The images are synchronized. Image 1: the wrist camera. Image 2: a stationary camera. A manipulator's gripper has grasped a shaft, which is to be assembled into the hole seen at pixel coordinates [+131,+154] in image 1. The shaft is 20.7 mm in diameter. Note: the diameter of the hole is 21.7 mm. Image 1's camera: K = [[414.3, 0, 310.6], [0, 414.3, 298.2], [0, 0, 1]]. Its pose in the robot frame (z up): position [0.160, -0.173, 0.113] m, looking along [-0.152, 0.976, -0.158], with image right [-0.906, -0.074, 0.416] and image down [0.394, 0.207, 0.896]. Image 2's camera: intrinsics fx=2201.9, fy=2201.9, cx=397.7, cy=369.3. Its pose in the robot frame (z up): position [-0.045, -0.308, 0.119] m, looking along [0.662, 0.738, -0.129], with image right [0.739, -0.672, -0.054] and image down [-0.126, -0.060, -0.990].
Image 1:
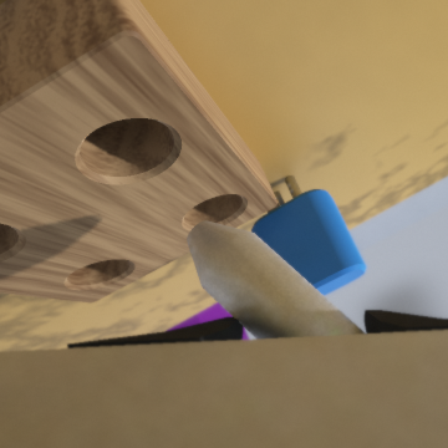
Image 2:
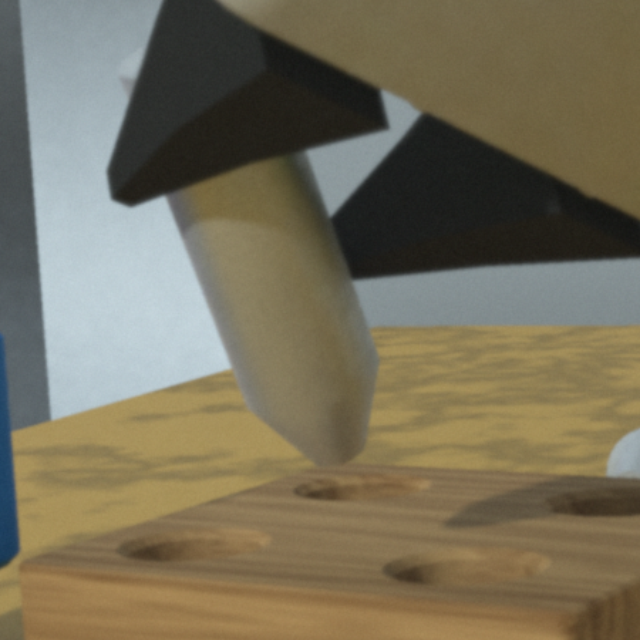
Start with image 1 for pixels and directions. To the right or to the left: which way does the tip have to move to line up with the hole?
left

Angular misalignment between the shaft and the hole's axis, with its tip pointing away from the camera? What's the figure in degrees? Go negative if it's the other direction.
4

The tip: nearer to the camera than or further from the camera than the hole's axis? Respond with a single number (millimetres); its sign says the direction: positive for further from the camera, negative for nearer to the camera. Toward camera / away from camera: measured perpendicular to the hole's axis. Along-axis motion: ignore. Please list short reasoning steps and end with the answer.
Image 1: tip at (198, 232), hole at (131, 154)
Image 2: tip at (339, 452), hole at (466, 565)
Let g be the gap along the axis, d the offset away from image 1's camera, and s the offset to the right in image 1
s ≈ 7.8 mm
In image 1 it looks 23.7 mm out along the axis: 0.82 g + 0.57 d - 0.02 s = 23.7
In image 2 it looks -18.0 mm across the axis (right is positive): -0.64 d - 0.77 s = -18.0
Solving: g = 16.1 mm, d = 18.7 mm
Final answer: 18.7
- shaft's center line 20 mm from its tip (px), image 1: (249, 279)
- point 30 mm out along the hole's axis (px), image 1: (177, 265)
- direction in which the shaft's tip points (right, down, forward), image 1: [-0.73, -0.67, 0.13]
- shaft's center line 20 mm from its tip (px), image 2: (295, 335)
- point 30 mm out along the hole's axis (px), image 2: (455, 360)
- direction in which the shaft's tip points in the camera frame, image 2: [0.30, 0.86, 0.41]
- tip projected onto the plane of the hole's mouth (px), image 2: (345, 557)
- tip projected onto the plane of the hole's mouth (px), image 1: (177, 183)

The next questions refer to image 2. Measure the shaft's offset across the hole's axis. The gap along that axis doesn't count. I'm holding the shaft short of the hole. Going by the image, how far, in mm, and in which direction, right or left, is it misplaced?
17.7 mm, left
